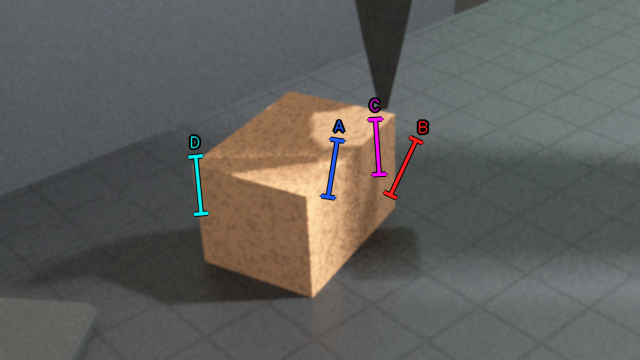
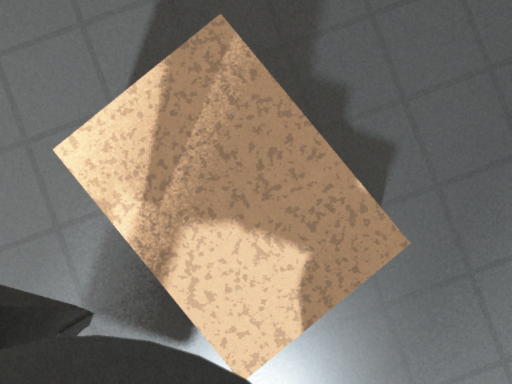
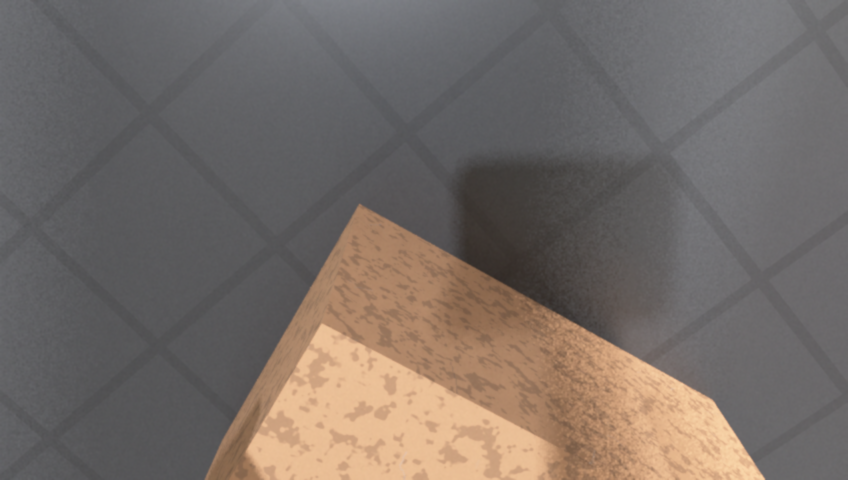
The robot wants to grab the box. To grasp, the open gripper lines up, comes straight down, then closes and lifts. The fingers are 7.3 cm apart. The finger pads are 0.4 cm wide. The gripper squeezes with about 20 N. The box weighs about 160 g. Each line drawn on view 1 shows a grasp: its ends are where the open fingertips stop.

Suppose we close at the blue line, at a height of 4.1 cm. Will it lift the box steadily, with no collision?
No
